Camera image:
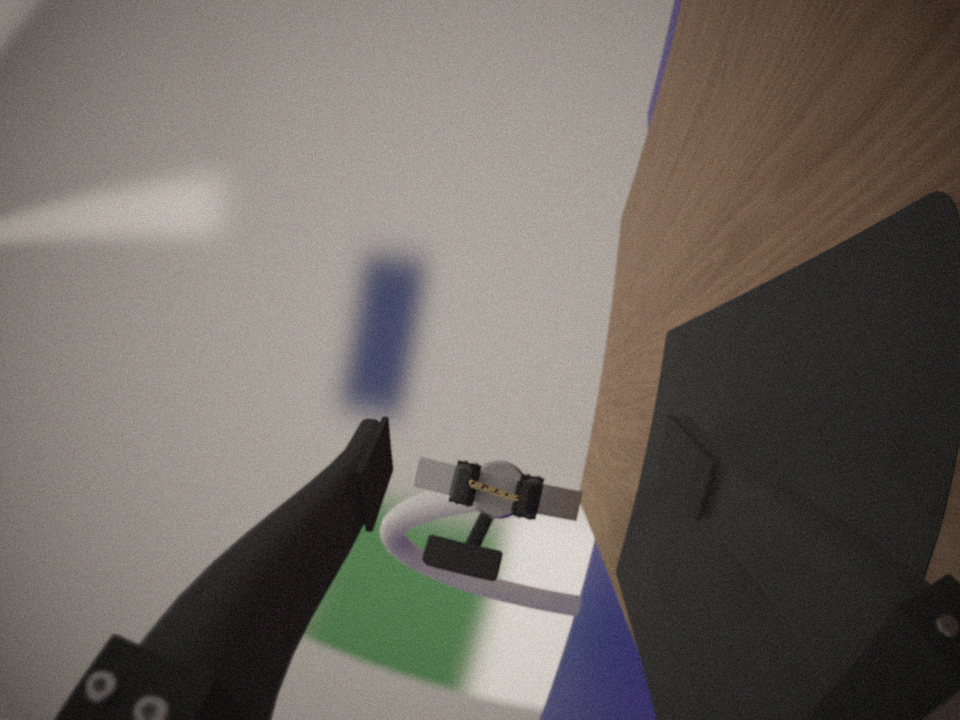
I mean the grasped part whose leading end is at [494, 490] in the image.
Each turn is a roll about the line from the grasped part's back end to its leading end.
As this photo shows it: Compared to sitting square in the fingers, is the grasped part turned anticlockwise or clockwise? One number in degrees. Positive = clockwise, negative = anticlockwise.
6
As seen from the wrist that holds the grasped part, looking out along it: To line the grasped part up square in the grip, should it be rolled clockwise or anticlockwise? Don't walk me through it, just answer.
clockwise
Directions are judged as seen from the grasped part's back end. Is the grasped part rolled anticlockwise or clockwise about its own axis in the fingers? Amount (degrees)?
6 degrees anticlockwise
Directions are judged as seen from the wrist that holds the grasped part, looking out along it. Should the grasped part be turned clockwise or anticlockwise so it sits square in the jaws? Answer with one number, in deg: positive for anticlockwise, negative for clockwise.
-6
